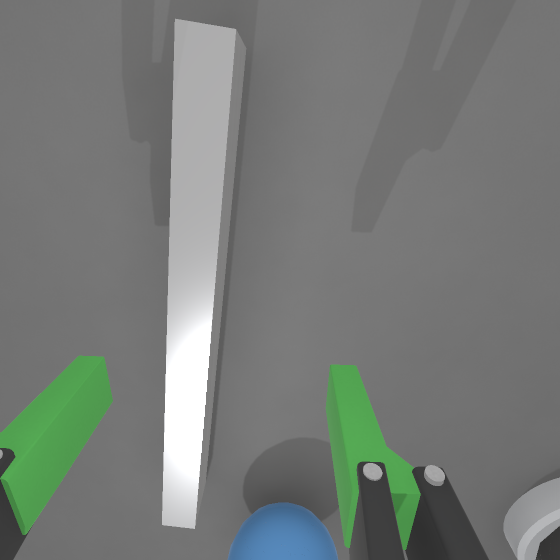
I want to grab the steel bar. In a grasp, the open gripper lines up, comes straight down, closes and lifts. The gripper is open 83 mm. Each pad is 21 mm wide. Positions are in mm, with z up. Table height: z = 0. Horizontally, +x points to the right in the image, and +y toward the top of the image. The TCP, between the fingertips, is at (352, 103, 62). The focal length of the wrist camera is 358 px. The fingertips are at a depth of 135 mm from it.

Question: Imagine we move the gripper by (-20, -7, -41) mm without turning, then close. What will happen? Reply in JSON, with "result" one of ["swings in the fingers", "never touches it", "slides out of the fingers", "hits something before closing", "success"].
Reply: {"result": "success"}

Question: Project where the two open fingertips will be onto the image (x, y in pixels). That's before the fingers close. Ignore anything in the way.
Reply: (108, 337) and (277, 343)

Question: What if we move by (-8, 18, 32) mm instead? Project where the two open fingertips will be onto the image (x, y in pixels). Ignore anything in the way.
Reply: (15, 404) and (314, 415)

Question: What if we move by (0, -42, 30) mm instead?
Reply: (91, 533) and (330, 542)
